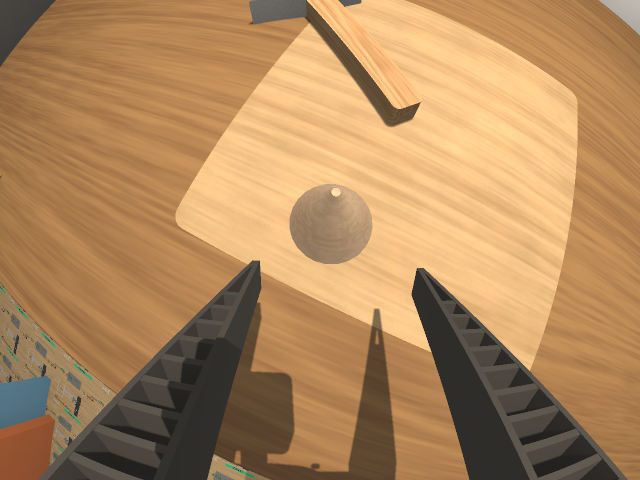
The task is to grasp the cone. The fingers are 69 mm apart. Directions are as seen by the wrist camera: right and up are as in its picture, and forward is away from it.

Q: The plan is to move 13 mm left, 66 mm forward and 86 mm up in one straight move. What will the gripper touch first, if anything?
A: Nothing

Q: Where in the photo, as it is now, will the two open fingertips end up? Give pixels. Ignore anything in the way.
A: [263, 137] and [364, 141]

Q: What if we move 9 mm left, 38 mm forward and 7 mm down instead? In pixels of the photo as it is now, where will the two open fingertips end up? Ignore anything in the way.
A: [258, 278] and [379, 284]

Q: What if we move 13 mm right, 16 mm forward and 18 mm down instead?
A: [292, 306] and [426, 310]
